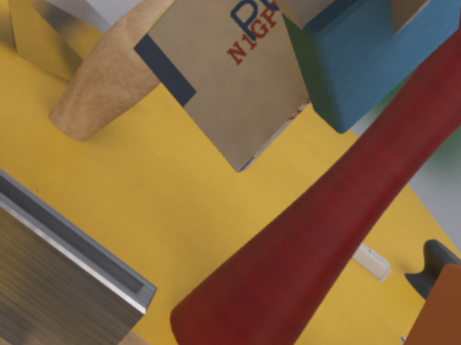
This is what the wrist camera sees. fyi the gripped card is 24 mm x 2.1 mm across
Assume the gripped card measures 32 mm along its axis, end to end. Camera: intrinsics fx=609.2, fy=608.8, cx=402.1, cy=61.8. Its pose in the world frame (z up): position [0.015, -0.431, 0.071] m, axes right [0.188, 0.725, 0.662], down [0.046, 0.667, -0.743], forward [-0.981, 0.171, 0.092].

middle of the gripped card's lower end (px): (187, 109)
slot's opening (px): (68, 235)
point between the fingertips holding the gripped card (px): (311, 2)
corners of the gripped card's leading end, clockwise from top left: (132, 48), (142, 49), (244, 171), (236, 173)
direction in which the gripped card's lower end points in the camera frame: [-0.69, 0.71, 0.16]
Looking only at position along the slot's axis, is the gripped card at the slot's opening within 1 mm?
no
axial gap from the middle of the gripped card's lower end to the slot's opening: 25 mm
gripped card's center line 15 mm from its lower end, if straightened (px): (260, 30)
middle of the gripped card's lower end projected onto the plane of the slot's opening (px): (62, 244)
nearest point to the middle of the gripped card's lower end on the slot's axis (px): (189, 104)
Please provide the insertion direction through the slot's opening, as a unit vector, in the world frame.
[0.00, 0.00, -1.00]
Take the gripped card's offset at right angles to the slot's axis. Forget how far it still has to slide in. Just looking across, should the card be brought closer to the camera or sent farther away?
farther away
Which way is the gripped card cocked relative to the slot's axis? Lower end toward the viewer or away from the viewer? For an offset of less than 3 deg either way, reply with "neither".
away
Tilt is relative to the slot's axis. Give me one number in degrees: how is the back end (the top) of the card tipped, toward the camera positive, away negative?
+15°
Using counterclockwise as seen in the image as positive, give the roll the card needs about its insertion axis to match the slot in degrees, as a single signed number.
22
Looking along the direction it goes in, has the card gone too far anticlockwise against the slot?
No
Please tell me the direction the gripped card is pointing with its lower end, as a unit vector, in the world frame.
[-0.25, 0.00, -0.97]
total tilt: 15 deg
